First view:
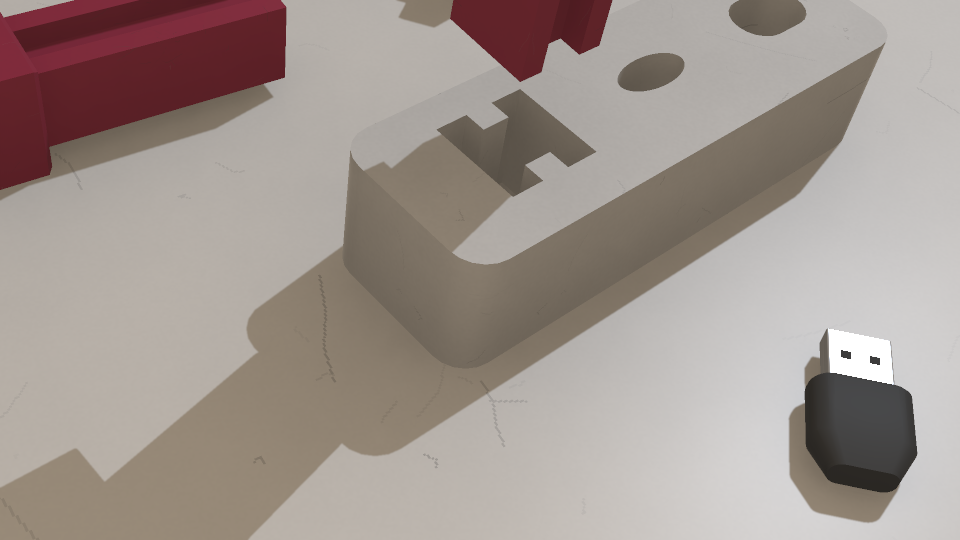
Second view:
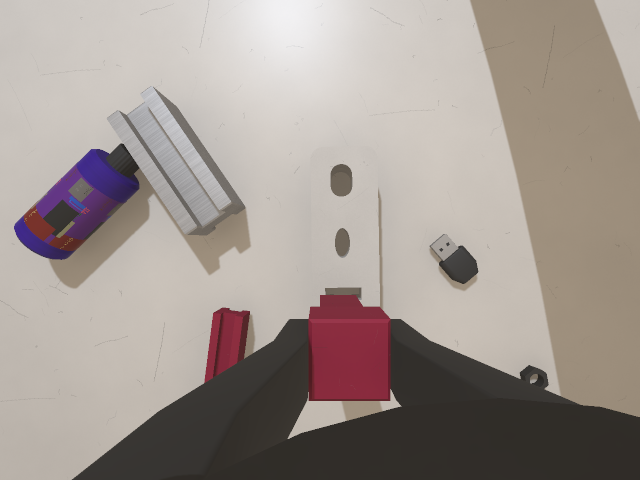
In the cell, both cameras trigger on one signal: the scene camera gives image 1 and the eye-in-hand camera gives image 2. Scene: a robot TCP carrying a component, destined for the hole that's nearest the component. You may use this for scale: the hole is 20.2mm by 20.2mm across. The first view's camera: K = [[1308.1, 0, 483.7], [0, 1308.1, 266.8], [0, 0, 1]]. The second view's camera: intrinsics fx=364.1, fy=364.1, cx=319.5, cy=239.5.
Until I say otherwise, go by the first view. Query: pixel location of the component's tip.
[524, 32]
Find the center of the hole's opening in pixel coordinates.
[516, 140]
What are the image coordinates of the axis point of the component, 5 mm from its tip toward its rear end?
[530, 8]
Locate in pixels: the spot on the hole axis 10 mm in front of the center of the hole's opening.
[525, 97]
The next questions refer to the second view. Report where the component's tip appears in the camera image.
[337, 312]
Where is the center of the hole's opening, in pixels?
[343, 305]
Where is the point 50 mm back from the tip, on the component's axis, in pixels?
[344, 339]
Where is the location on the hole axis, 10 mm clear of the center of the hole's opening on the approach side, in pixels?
[343, 309]
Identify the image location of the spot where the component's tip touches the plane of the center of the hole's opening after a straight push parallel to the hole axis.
[337, 305]
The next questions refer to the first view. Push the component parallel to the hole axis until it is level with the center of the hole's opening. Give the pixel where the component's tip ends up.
[506, 129]
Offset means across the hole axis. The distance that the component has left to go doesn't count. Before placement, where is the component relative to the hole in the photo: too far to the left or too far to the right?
It's too far to the left.
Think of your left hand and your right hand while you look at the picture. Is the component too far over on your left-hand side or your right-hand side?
It's too far over on the left-hand side.
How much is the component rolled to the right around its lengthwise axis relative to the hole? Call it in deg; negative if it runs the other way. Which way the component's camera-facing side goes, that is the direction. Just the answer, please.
-1
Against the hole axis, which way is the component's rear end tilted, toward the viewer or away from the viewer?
Toward
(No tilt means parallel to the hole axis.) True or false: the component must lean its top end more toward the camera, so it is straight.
False
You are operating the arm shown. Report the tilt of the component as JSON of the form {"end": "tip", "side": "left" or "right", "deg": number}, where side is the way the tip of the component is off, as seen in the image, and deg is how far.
{"end": "tip", "side": "left", "deg": 2}
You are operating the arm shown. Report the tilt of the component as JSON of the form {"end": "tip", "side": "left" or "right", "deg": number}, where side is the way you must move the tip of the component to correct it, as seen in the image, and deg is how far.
{"end": "tip", "side": "right", "deg": 2}
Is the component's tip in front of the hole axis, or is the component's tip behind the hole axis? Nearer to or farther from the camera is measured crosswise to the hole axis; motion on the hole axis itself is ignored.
Behind
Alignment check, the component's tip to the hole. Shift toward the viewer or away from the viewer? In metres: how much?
Toward, 0.0024 m
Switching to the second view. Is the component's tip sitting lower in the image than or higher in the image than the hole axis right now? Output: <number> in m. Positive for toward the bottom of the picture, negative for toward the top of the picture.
-0.0004
